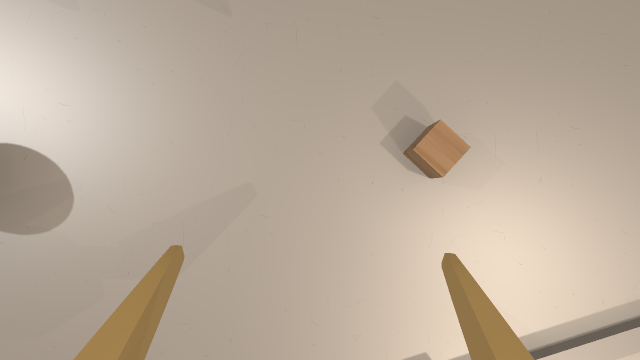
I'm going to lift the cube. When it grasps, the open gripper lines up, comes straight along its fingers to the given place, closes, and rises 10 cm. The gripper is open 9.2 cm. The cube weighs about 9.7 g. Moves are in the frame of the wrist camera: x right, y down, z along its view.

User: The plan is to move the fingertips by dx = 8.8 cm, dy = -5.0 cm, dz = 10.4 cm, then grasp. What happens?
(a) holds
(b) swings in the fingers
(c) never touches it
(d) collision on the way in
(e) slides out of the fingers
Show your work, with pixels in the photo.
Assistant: Open fingertips: (380, 140) and (520, 145)
Their height above the table: 1.2 cm
Way in: clear.
The fingers overlap it by 1.9 cm from their tips.
Width at the pads: 3.5 cm
Once gripped, the pads press on it head-on.
Weight: about 9.7 g
Center of mass: (434, 150)
The pads can hold that.
Answer: a

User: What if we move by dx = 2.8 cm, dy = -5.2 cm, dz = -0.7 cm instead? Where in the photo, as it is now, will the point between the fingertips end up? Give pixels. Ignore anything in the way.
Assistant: (397, 102)

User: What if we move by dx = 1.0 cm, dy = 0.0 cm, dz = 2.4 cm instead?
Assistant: (338, 243)

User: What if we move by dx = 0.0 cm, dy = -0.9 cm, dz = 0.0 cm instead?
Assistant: (313, 229)

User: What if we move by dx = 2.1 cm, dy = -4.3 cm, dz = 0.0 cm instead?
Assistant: (371, 134)
